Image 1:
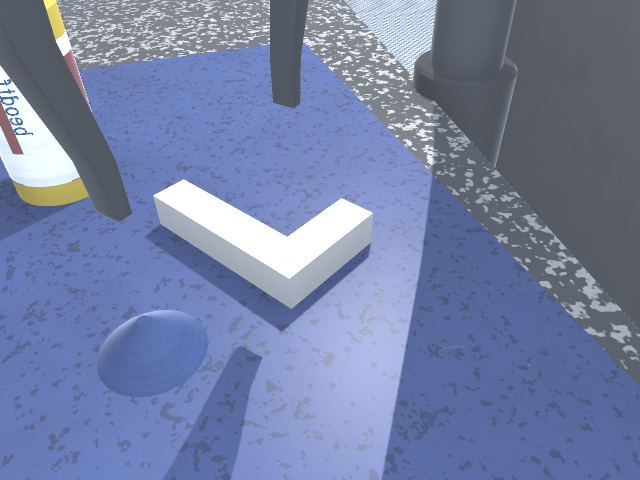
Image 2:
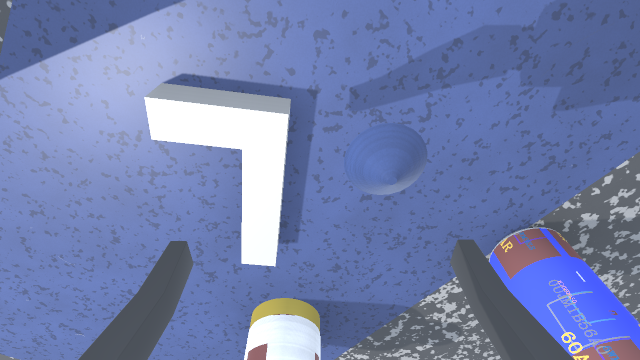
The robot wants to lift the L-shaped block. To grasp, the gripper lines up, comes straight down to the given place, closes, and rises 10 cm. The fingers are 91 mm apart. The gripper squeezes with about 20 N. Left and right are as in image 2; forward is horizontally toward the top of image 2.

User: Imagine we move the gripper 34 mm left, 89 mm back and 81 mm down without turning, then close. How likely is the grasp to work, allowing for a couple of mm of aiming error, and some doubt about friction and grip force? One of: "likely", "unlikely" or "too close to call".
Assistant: likely
